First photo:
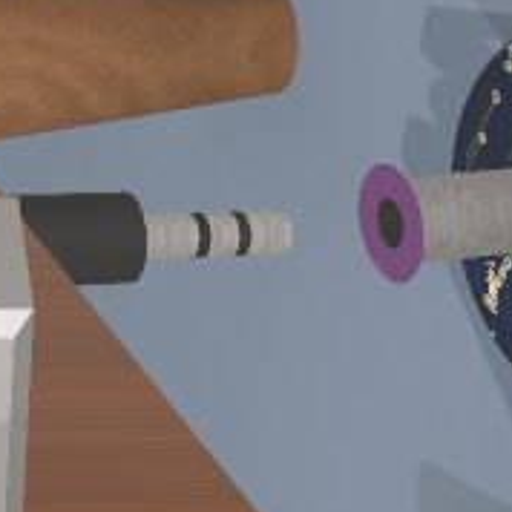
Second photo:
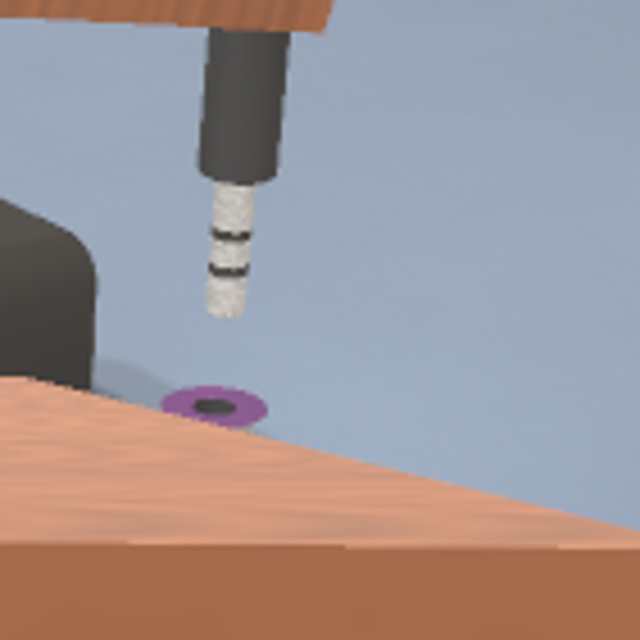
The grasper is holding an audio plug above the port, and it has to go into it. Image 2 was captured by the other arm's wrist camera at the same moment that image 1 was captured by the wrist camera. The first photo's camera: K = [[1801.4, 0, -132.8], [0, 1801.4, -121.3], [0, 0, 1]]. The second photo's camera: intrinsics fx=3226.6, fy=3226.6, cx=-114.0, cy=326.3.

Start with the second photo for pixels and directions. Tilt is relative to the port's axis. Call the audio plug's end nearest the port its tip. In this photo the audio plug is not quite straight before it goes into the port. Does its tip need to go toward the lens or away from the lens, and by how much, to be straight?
Toward the lens, 3.9°

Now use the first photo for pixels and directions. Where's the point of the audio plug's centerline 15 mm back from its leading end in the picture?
(115, 237)

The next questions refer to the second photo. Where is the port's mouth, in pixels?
(214, 407)

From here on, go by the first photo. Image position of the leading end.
(287, 232)

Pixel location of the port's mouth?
(390, 223)

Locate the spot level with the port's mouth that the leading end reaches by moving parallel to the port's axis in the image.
(386, 221)

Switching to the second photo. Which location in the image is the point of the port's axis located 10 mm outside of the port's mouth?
(219, 304)

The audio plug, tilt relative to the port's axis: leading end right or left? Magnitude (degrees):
Left, 1.7 deg

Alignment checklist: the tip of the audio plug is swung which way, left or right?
left

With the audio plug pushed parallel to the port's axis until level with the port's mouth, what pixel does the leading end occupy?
(219, 406)

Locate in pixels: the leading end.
(224, 313)

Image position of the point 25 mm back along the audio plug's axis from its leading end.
(247, 51)

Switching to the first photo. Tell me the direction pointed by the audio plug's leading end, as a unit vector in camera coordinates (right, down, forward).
[0.96, 0.03, 0.29]

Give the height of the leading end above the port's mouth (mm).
9 mm
